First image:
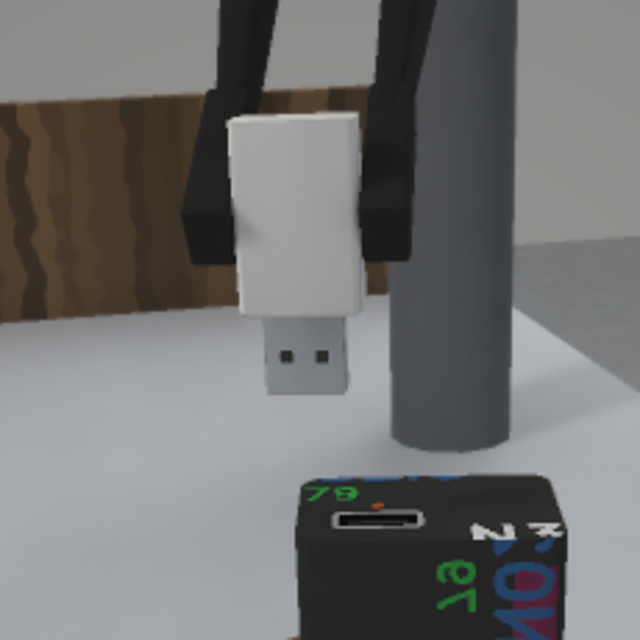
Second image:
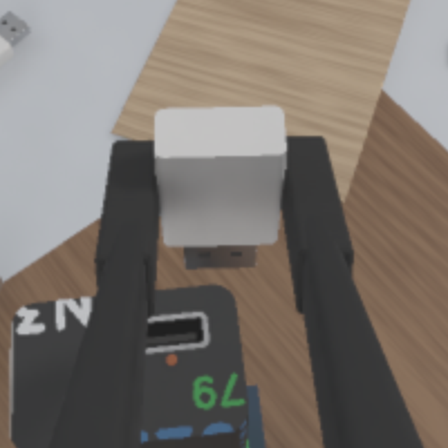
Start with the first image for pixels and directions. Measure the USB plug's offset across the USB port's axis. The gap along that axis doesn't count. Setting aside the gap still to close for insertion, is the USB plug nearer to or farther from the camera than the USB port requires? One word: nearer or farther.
nearer
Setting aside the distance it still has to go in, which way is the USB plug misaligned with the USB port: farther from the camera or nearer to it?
Nearer
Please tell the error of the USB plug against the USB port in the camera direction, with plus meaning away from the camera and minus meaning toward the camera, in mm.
-4 mm
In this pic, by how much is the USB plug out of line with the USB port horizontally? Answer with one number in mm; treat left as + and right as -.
+10 mm
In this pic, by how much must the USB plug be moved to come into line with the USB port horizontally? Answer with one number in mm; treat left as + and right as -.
-10 mm
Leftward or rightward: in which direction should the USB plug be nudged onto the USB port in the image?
Rightward
